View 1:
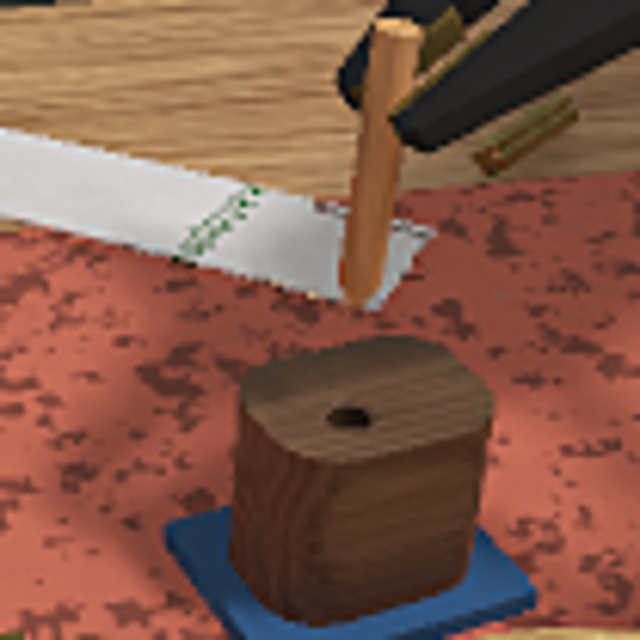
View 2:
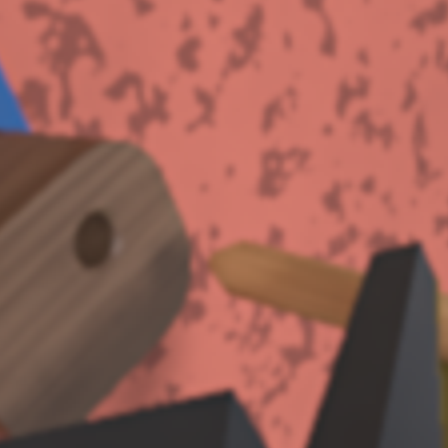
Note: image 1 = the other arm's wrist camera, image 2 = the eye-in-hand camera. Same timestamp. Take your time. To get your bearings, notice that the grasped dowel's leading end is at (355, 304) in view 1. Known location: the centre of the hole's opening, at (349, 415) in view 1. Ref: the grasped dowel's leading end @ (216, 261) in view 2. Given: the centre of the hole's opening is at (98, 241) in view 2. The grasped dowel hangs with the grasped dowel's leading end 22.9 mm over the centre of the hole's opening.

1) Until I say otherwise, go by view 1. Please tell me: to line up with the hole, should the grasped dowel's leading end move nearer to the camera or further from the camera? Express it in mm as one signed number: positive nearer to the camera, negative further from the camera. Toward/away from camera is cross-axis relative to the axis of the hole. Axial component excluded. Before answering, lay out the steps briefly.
View 1: tip at (355, 304), hole at (349, 415)
View 2: tip at (216, 261), hole at (98, 241)
Let g be the gap along the axis, d the offset away from view 1's camera, and s the offset to the right in view 1
s ≈ -0.8 mm
In view 1 it looks 19.1 mm out along the axis: 0.82 g + 0.57 d = 19.1
In view 2 it looks 0.2 mm across the axis (down is positive): 0.98 d + 0.2 s = 0.2
Solving: g = 23.0 mm, d = 0.4 mm
=> 0.4

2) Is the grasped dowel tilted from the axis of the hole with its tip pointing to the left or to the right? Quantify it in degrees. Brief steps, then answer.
Tip at (355, 304)
50 mm back along its center line: (397, 31)
If it were straight, that would be at (377, 36)
The difference has a component of 20.2 px to the right
At about 6.3 px/mm, that's 20.2 / 6.3 = 3.2 mm
Its tail end leans asin(3.2 / 50) = 4° that way, so its tip points to the left
=> Left, 4°

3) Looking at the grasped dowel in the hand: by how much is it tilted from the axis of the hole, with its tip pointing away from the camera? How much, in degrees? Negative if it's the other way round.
-4
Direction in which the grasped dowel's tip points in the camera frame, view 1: [-0.03, 0.82, 0.57]
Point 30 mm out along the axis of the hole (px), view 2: (251, 266)
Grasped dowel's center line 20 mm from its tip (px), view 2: (324, 292)
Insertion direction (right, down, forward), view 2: [-0.83, -0.15, 0.54]
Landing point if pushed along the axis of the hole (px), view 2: (102, 242)
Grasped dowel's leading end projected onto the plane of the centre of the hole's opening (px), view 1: (345, 413)
